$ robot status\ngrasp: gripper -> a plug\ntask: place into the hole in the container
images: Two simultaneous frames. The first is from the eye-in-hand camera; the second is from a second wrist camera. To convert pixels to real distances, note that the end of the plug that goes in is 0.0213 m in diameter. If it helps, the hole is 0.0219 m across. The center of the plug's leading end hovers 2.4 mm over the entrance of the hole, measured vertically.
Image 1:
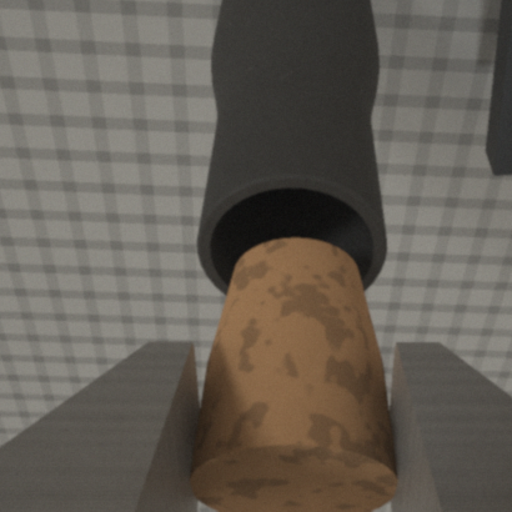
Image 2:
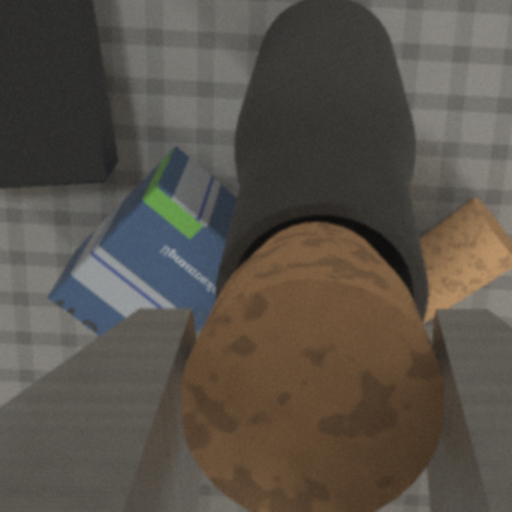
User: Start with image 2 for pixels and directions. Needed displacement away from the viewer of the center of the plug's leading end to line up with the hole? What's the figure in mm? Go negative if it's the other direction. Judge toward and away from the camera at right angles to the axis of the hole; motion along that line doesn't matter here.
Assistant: +2.2
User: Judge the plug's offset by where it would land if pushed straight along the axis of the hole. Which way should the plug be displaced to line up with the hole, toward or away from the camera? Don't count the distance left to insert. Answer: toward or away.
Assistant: away
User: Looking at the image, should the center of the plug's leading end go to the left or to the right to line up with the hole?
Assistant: right
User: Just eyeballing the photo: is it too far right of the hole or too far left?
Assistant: It's too far left.
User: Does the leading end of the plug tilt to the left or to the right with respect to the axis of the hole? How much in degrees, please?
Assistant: 0.0 deg
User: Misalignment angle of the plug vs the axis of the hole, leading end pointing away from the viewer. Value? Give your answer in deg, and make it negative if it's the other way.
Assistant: +9.7
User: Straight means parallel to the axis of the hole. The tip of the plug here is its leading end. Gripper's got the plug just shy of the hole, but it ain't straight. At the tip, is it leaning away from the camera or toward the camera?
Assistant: Away
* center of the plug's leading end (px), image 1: (296, 277)
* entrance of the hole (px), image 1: (292, 252)
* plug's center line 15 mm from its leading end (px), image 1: (295, 379)
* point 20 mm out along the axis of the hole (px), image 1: (289, 372)
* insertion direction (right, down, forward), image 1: [0.00, -0.63, 0.78]
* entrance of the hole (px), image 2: (322, 298)
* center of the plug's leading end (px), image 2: (316, 291)
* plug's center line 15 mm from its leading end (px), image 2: (314, 343)
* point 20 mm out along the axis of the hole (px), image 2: (320, 401)
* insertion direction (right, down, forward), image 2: [0.01, -0.35, 0.94]
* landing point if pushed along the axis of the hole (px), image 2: (317, 281)
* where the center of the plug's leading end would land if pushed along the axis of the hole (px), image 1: (296, 265)
